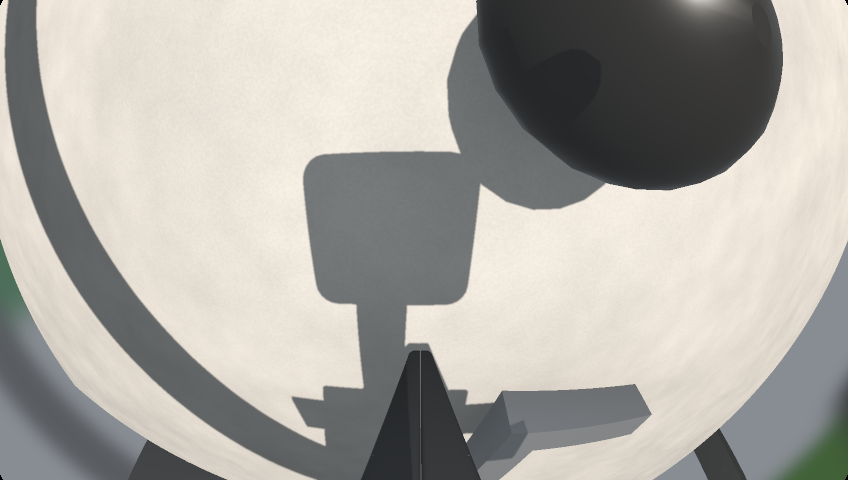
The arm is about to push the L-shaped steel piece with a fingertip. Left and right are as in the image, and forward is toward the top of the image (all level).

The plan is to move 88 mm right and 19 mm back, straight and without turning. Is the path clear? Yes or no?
Yes
